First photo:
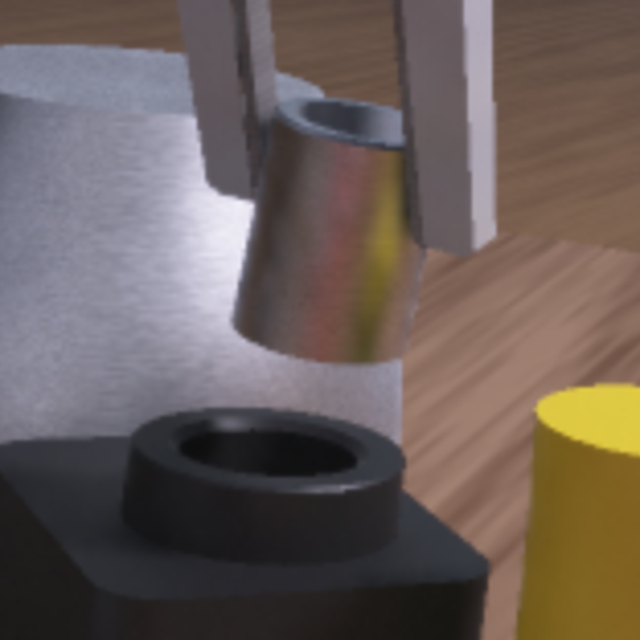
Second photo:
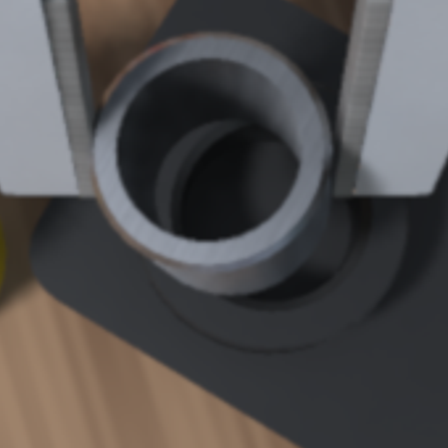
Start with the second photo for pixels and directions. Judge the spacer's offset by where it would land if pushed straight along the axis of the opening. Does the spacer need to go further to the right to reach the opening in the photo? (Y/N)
Y
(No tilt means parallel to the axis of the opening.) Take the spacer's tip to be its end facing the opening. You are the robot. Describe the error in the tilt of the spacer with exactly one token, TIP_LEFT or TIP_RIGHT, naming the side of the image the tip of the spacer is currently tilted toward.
TIP_RIGHT
